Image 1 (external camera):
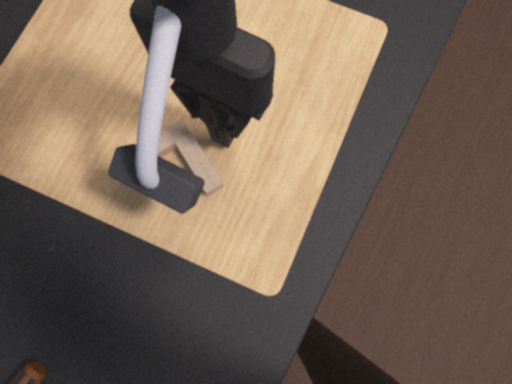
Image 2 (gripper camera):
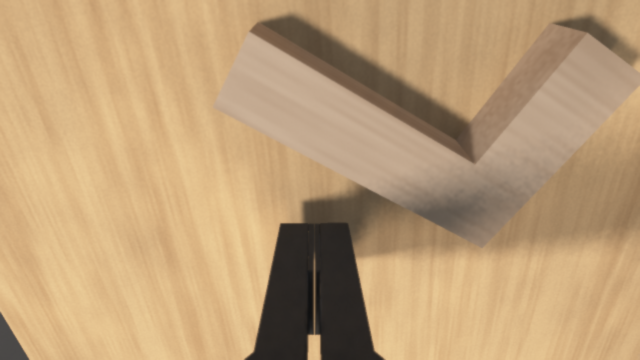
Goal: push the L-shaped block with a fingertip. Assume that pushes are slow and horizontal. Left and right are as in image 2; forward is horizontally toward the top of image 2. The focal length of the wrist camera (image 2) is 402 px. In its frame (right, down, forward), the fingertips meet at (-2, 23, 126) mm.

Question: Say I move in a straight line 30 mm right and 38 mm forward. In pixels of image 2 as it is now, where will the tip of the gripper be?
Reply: (423, 142)

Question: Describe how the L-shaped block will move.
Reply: It slides along with almost no turn.

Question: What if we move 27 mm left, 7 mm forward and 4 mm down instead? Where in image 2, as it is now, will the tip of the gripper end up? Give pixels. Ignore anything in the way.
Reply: (228, 228)

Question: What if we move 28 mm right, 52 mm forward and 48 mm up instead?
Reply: (497, 182)

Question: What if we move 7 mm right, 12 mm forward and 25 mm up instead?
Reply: (344, 280)

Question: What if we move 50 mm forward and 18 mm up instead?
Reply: (313, 122)
